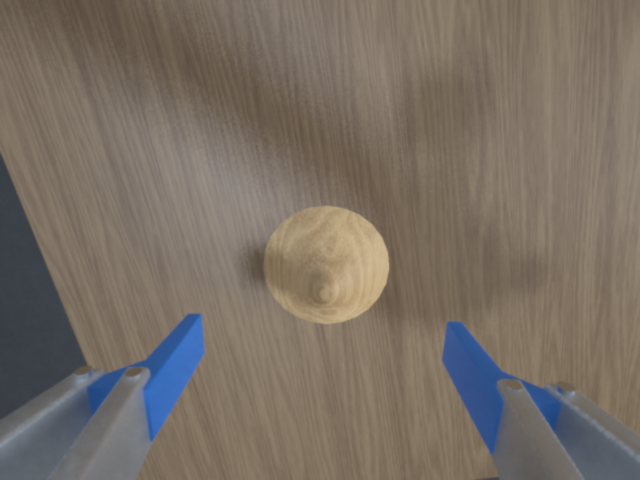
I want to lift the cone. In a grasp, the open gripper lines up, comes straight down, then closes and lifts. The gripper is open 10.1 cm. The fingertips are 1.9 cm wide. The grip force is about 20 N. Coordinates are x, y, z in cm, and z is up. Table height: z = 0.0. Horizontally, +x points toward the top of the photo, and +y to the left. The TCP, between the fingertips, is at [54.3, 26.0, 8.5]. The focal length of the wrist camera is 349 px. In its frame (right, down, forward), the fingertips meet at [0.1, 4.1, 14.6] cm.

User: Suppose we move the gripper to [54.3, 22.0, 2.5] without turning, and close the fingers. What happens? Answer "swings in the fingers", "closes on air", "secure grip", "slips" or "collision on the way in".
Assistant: collision on the way in

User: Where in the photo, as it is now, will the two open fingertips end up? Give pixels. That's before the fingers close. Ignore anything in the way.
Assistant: [305, 278] and [480, 283]
